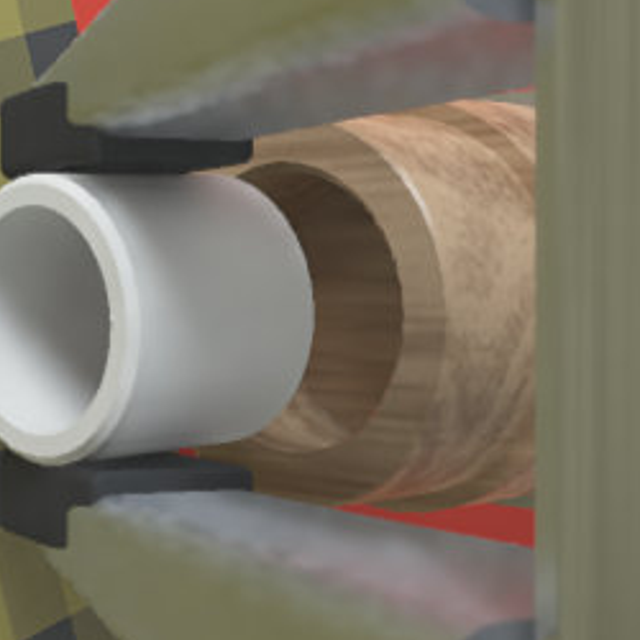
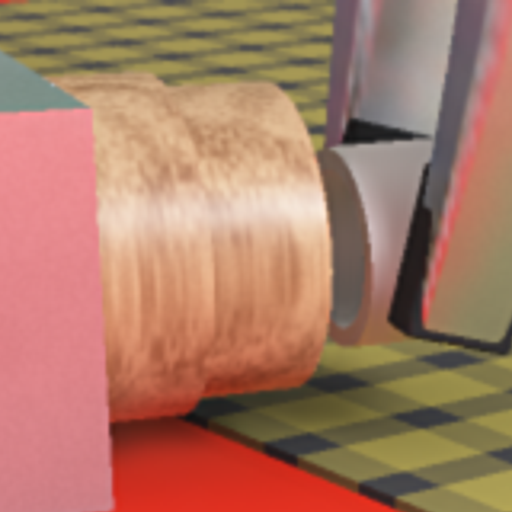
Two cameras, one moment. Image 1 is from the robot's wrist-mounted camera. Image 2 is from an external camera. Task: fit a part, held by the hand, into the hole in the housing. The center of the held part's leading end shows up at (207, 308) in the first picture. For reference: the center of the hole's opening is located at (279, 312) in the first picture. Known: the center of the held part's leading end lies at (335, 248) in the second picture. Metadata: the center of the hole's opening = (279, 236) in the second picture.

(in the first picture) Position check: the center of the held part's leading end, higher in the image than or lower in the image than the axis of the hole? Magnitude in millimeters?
higher, 0.8 mm
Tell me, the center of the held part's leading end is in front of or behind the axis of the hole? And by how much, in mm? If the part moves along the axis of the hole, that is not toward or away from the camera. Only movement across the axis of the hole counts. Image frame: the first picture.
behind, 2.1 mm
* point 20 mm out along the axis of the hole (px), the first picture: (129, 320)
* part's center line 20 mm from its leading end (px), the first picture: (51, 319)
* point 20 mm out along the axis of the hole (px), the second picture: (416, 225)
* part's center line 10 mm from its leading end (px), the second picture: (402, 242)
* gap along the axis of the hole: 7.7 mm
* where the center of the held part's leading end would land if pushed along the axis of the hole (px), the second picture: (281, 253)
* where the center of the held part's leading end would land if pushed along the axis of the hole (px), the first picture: (263, 305)
